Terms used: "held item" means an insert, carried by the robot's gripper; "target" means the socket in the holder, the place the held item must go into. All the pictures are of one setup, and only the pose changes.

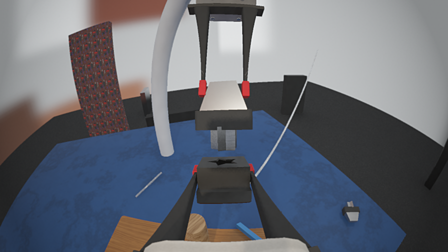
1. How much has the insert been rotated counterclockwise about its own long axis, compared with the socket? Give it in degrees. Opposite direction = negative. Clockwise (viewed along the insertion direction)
-10
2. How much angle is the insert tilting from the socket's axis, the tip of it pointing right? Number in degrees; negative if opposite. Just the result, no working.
0
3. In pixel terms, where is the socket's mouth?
(223, 161)

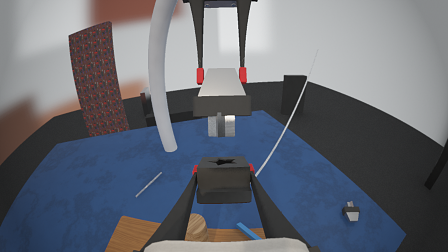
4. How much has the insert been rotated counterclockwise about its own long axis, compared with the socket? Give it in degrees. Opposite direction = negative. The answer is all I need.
0
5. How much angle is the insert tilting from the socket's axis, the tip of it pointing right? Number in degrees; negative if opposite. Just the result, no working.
0
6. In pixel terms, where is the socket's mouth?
(223, 161)

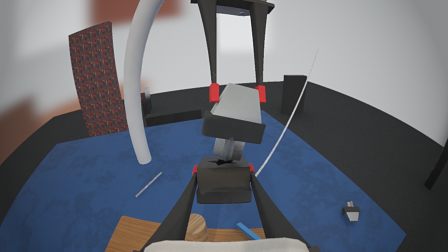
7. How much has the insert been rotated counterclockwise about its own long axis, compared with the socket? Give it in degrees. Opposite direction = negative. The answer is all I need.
+12
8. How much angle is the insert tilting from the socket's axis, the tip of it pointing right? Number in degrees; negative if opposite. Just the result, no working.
-14
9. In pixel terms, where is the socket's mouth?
(223, 161)

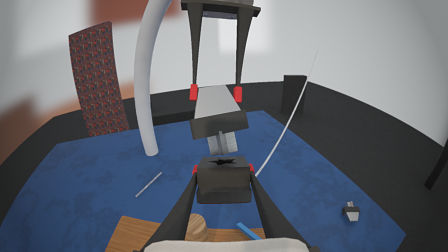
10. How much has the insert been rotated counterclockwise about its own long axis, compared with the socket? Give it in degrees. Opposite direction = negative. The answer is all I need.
+14
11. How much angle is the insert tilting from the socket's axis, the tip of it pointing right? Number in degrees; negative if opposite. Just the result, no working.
+10
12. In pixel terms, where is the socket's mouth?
(223, 161)

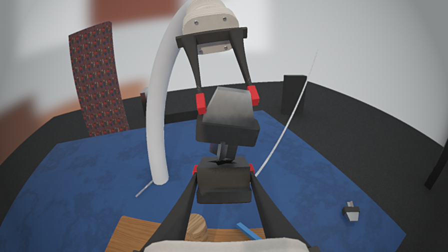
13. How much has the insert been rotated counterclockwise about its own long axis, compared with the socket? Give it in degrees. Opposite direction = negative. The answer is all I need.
+2
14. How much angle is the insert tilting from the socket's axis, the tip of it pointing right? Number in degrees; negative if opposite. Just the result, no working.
-9
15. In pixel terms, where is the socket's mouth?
(223, 161)

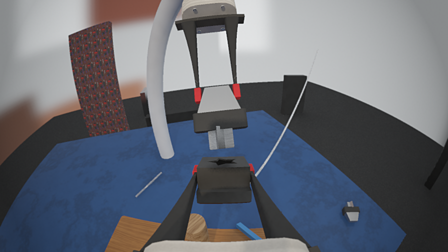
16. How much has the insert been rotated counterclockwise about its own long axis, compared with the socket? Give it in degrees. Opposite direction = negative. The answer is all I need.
0
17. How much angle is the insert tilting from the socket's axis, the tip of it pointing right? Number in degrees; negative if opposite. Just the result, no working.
+5
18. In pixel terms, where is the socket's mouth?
(223, 161)

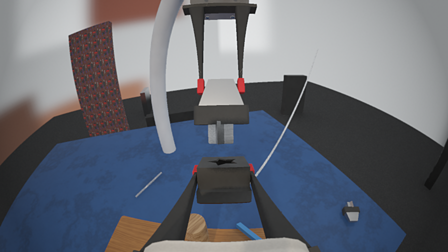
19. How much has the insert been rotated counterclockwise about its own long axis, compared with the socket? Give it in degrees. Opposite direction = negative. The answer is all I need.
0
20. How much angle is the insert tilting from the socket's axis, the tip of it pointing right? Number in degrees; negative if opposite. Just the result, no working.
0
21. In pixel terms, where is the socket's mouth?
(223, 161)

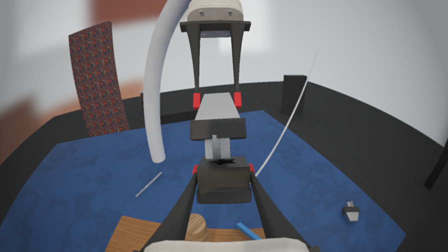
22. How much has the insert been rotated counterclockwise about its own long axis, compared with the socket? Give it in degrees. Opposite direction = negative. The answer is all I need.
-4
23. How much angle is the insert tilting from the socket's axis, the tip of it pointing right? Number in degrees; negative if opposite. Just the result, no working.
+1
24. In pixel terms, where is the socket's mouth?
(223, 161)
